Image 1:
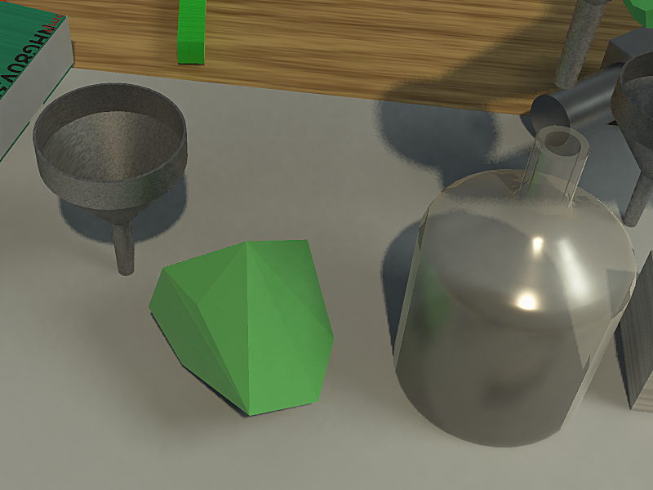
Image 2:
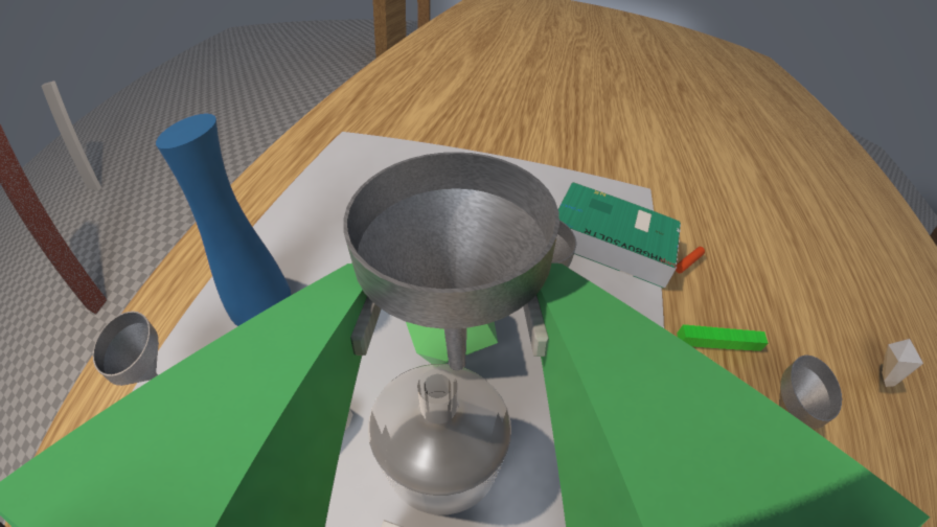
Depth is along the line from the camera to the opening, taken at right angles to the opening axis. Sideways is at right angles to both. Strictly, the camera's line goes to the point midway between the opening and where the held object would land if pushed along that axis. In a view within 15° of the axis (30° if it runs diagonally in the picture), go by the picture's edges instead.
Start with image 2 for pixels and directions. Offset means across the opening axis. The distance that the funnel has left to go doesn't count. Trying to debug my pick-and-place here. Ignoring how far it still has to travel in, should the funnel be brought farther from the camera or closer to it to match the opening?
Closer
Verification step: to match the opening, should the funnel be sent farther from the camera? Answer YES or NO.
NO
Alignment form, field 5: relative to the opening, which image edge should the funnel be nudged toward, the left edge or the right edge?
Left edge
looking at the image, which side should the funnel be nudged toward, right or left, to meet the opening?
left
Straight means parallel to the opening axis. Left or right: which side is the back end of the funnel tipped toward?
Left
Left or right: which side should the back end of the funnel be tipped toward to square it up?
Right
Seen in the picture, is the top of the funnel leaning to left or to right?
left
